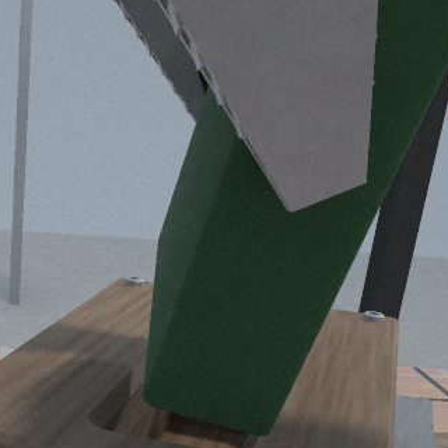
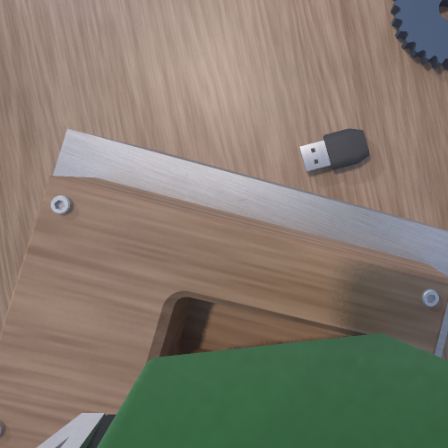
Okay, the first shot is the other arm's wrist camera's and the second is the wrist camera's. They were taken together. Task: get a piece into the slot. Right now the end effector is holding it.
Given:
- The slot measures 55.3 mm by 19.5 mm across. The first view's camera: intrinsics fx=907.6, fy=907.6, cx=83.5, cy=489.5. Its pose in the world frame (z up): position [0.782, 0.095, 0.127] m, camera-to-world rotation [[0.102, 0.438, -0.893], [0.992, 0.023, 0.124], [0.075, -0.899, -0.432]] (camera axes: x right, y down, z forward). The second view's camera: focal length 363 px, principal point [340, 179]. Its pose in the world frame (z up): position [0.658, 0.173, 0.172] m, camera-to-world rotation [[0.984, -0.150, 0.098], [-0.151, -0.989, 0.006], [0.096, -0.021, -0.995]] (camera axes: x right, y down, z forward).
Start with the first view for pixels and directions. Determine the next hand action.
Tilt the piece's tail end 12° to the left and 13° away from the viewer, pivoting on its leading end. Roll it 14° clockwise, as seen from its tail end. Shift the piece 0.9 mm to the right and 1.4 mm away from the viewer. Then push it straight in.

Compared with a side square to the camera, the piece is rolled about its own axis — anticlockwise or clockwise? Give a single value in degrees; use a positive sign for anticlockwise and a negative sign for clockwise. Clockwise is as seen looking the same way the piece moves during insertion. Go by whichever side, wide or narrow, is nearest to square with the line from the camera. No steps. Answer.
10
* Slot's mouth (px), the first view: [205, 377]
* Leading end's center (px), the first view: [207, 323]
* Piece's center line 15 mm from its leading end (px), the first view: [241, 235]
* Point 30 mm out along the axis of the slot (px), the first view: [232, 183]
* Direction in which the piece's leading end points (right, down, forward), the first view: [-0.24, 0.73, 0.64]
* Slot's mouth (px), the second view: [277, 363]
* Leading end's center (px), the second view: [279, 388]
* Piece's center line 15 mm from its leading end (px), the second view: [295, 415]
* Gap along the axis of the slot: 9.3 mm
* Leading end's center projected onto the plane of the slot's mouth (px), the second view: [282, 367]
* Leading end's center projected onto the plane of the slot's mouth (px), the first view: [199, 379]

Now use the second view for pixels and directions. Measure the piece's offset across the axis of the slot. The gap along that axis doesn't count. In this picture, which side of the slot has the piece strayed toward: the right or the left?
It has strayed toward the right.

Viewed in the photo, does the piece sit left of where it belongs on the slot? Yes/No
No

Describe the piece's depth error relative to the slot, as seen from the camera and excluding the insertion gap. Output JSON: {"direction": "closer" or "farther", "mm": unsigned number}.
{"direction": "farther", "mm": 0.9}

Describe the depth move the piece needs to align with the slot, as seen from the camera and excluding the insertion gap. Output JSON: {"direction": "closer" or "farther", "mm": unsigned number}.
{"direction": "closer", "mm": 0.9}

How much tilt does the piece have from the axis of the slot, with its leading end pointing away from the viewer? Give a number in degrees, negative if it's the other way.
13

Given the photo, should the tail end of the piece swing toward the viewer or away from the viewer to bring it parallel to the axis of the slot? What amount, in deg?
Away, 13°
